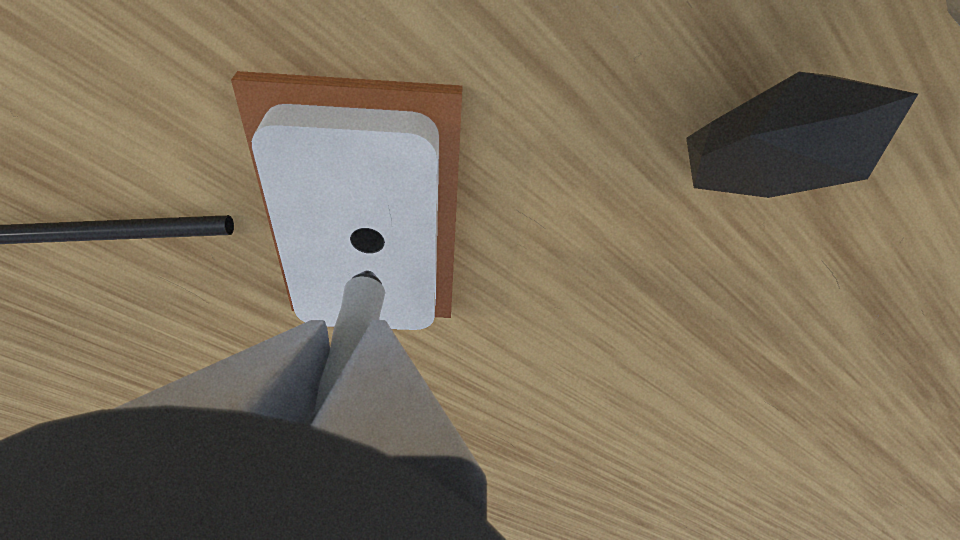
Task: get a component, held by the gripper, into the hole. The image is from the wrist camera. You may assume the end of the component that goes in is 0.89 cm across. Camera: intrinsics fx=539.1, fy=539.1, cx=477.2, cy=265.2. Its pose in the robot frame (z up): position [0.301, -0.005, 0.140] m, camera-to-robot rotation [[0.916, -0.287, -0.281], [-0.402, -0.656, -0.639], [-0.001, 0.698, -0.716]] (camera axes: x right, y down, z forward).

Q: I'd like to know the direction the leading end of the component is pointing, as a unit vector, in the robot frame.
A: [-0.02, -0.04, -1.00]
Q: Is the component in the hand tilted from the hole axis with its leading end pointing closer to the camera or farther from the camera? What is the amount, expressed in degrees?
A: farther, 2 deg
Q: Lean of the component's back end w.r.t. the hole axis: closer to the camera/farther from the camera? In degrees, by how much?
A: closer, 2 deg
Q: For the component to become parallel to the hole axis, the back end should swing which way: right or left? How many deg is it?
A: 0 deg
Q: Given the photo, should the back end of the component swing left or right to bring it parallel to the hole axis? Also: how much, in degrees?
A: 0 deg
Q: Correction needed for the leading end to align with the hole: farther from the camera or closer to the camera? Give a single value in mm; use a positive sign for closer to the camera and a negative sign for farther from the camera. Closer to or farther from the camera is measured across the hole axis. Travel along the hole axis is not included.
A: -2.9
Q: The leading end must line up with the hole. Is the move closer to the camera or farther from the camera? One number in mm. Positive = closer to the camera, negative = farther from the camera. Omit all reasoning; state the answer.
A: -2.9
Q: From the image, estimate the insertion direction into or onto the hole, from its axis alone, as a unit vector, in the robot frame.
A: [0.00, 0.00, -1.00]
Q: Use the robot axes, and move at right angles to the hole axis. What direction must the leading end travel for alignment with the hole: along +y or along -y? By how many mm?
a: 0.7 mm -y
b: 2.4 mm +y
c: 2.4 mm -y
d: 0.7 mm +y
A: a
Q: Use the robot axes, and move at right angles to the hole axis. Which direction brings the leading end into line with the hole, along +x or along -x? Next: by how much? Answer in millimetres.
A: -x, 3.6 mm
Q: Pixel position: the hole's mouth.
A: (367, 240)
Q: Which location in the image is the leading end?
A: (368, 276)
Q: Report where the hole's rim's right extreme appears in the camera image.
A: (383, 244)
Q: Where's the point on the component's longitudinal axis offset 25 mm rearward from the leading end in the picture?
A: (353, 345)
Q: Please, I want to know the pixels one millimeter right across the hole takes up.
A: 3.3
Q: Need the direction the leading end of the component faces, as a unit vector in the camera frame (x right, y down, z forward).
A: [0.00, -0.67, 0.75]
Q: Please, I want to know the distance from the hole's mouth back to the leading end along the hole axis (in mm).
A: 17.1 mm
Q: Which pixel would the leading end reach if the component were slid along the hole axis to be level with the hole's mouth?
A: (376, 235)
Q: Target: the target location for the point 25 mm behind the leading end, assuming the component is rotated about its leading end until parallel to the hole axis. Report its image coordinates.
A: (353, 348)
